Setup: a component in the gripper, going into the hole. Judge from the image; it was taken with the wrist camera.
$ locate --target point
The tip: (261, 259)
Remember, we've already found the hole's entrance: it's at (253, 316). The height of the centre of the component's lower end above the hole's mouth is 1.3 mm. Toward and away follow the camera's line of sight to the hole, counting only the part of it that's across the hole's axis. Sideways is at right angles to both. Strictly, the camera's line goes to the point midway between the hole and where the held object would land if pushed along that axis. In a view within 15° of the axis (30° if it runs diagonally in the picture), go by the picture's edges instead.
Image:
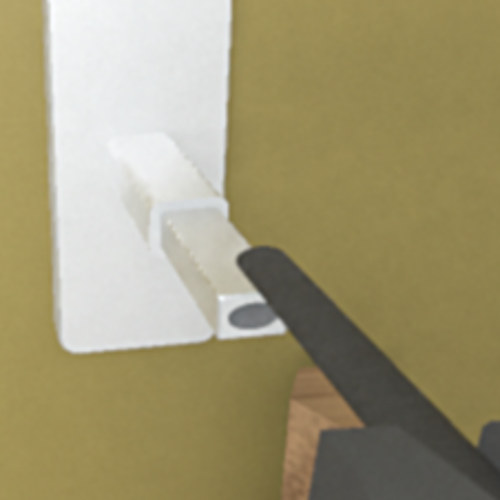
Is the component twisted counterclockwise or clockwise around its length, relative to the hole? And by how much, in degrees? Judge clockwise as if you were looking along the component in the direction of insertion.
3° clockwise
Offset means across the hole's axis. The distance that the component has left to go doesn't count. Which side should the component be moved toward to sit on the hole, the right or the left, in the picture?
left
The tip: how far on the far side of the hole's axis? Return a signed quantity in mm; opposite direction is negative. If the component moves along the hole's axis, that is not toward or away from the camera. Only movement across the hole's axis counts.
-8.6
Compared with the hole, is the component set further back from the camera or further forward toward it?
Further forward
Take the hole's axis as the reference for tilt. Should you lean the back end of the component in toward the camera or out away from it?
away
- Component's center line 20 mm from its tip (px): (310, 315)
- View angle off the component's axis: 28°
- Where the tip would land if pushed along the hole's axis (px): (257, 255)
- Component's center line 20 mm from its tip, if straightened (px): (319, 328)
